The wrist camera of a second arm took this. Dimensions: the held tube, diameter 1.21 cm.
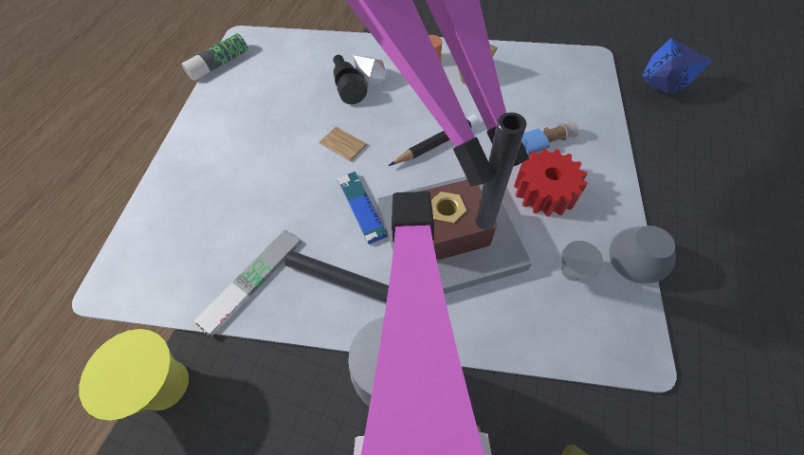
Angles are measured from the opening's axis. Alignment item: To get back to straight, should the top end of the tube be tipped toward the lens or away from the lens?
The top end should be tipped 2.7° away from the lens.

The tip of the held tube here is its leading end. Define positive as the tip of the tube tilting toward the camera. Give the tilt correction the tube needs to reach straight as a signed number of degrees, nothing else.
2.7

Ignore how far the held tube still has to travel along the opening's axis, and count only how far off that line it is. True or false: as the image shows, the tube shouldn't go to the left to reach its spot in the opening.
False

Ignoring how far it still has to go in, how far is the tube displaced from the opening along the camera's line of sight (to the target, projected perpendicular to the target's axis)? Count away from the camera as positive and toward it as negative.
-17.2 mm
